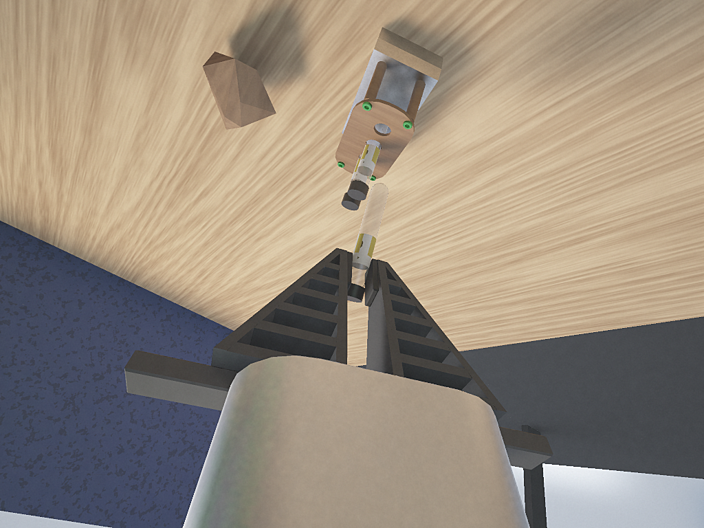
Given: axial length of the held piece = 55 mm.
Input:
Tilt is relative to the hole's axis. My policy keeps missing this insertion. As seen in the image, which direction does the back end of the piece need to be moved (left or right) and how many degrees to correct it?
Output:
Left, 2 degrees
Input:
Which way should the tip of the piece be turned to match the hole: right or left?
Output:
Right
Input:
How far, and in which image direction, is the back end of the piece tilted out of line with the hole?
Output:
2° to the right
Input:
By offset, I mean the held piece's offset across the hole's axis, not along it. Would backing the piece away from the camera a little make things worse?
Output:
No
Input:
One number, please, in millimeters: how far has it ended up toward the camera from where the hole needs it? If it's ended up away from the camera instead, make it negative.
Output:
+2.4 mm
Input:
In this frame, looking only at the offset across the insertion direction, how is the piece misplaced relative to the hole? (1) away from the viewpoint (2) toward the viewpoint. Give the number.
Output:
2
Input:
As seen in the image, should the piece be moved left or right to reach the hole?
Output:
Left
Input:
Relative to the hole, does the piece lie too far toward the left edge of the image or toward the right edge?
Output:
It lies too far toward the right edge.
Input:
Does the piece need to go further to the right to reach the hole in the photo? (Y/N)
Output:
N
